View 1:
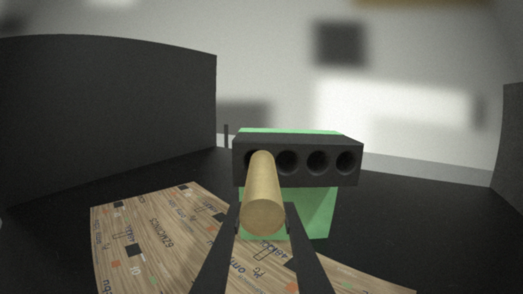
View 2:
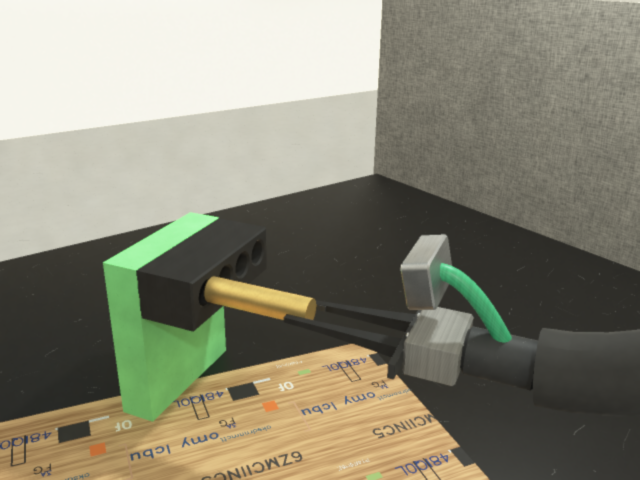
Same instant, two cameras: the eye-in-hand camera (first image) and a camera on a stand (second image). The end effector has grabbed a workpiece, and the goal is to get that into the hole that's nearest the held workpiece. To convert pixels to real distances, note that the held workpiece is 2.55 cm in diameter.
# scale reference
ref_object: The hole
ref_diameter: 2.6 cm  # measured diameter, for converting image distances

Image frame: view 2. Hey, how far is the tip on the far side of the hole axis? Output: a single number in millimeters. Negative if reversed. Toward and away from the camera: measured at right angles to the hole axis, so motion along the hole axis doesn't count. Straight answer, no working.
6
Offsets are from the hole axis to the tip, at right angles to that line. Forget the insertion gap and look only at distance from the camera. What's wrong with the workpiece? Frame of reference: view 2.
Too far from the camera.
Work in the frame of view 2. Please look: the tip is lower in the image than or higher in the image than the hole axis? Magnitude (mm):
4 mm higher
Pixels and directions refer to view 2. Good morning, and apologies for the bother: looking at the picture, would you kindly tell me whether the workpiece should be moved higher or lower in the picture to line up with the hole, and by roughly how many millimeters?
Lower, by 4 mm
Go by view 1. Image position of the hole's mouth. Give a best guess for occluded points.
(255, 162)
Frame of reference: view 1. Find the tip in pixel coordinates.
(262, 161)
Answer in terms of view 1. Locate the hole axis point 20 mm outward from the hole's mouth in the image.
(254, 168)
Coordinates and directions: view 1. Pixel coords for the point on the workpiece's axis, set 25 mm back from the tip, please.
(262, 169)
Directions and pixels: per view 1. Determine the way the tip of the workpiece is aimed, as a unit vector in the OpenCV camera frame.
[0.00, -0.22, 0.97]
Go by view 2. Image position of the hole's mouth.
(207, 293)
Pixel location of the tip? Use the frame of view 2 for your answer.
(211, 289)
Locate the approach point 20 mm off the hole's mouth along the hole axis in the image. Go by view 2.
(225, 297)
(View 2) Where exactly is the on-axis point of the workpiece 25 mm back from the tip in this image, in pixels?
(234, 294)
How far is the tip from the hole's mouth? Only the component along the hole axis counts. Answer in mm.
0 mm
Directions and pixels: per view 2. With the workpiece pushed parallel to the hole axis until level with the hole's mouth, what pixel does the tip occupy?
(211, 289)
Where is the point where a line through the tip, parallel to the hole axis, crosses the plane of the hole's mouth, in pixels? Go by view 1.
(262, 161)
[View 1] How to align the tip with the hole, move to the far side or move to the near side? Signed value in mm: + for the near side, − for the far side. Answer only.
-1
